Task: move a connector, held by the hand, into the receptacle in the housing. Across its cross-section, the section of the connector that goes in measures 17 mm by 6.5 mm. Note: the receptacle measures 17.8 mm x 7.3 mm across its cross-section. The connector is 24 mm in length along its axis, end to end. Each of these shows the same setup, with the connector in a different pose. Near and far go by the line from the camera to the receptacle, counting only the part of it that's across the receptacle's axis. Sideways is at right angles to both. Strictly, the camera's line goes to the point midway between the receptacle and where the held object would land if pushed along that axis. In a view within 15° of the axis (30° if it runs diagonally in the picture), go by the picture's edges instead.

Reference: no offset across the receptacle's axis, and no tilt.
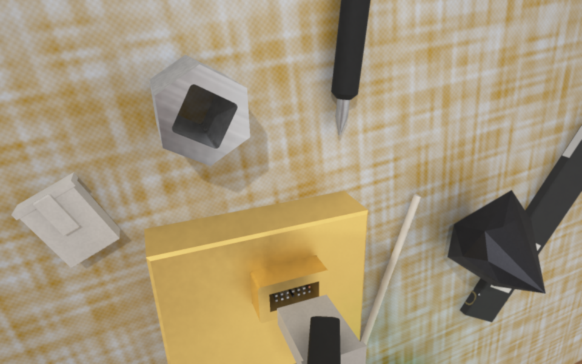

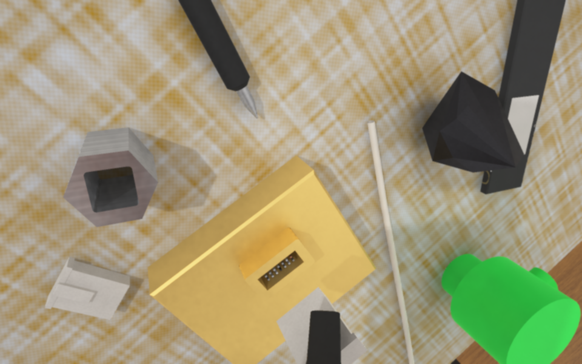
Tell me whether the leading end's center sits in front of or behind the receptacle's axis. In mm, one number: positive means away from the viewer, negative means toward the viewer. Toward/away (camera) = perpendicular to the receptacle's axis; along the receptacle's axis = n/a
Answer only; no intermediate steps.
-3.4

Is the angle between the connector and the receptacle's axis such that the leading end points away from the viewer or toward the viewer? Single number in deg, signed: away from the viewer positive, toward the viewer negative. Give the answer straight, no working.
0

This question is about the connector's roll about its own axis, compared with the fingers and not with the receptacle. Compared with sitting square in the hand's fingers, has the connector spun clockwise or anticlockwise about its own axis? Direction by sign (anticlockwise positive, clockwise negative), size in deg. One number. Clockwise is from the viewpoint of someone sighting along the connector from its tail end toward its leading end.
32
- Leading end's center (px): (302, 308)
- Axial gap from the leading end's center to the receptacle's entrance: 25.5 mm

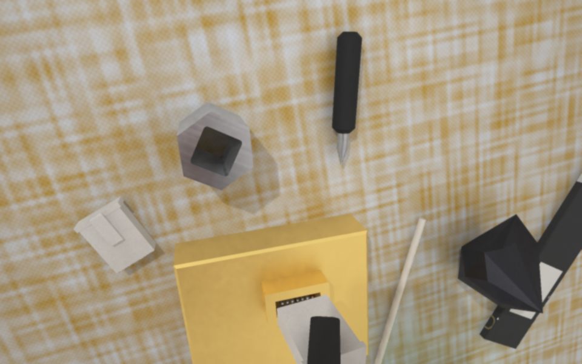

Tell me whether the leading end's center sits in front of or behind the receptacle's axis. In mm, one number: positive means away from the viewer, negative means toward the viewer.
-14.2

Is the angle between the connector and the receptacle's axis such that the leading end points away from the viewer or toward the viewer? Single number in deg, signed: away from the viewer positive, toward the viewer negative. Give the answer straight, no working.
-7

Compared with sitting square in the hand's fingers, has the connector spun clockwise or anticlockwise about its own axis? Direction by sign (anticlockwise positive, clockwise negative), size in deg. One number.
0
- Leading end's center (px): (302, 308)
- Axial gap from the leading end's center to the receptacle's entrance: 20.5 mm

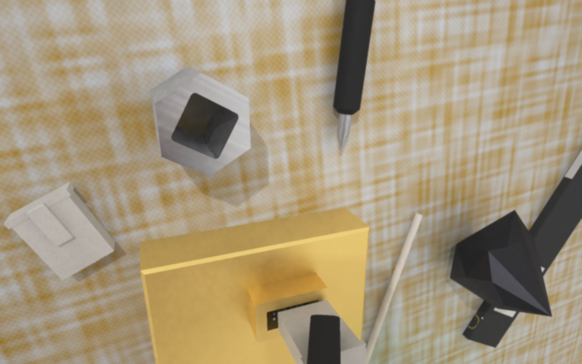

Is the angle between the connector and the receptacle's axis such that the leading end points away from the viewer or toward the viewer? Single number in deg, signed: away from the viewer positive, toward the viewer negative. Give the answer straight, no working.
4

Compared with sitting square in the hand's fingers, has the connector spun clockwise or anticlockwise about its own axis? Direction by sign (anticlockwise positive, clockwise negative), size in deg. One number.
-1
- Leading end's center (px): (302, 314)
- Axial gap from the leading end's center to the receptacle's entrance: 1.0 mm

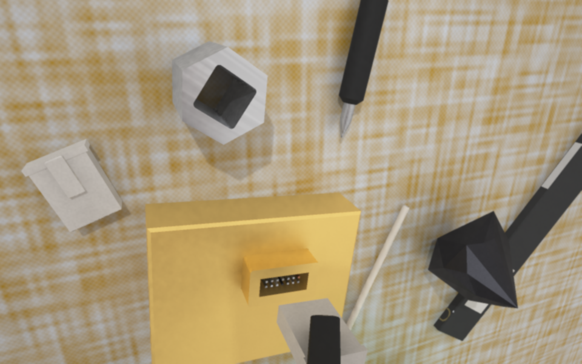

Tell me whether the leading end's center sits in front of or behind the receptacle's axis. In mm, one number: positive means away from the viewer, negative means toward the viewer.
1.6

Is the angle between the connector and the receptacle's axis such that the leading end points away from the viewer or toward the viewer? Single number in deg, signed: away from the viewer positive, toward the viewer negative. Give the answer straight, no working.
0

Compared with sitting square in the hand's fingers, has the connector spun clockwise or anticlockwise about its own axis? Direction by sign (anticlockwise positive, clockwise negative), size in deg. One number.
-9
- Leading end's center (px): (302, 309)
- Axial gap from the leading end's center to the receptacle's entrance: 12.5 mm

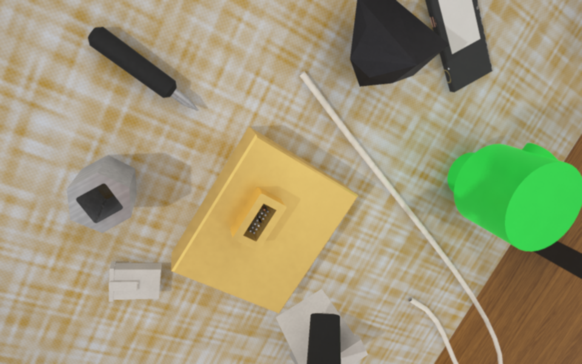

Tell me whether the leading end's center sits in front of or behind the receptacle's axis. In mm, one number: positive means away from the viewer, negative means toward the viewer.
3.5

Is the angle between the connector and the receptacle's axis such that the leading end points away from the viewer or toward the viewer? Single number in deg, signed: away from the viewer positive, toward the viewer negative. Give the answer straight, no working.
-5

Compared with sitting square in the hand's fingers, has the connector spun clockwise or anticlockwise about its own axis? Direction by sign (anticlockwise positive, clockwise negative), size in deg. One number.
22
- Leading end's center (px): (302, 308)
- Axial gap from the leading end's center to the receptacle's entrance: 60.5 mm

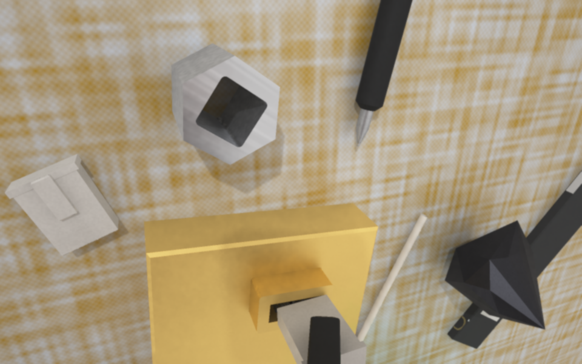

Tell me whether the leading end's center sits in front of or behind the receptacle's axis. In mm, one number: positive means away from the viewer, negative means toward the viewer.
1.0

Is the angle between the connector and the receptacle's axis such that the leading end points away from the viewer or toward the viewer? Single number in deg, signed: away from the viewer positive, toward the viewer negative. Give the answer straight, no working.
2

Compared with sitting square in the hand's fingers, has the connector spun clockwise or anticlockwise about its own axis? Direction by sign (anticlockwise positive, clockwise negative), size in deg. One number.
0
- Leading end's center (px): (302, 308)
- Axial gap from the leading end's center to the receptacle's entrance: 0.3 mm

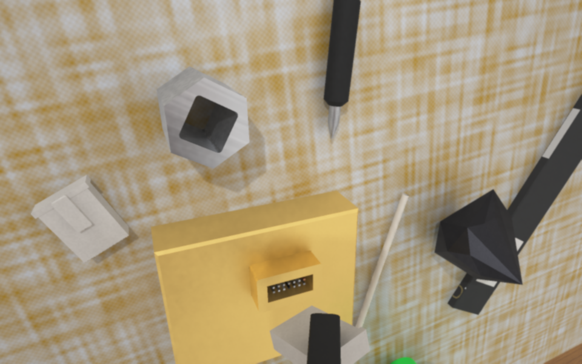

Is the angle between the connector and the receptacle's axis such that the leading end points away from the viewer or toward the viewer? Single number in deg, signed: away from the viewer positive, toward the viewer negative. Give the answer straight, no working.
9

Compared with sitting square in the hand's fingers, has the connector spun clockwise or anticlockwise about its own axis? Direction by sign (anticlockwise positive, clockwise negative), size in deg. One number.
1
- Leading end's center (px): (292, 326)
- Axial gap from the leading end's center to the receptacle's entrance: 17.5 mm
